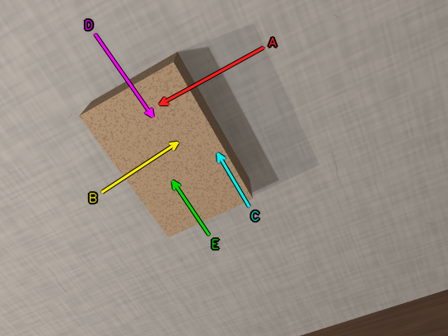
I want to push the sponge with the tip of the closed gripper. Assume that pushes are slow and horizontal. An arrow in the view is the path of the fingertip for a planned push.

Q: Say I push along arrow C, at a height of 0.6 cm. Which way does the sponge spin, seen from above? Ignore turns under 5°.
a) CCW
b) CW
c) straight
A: a
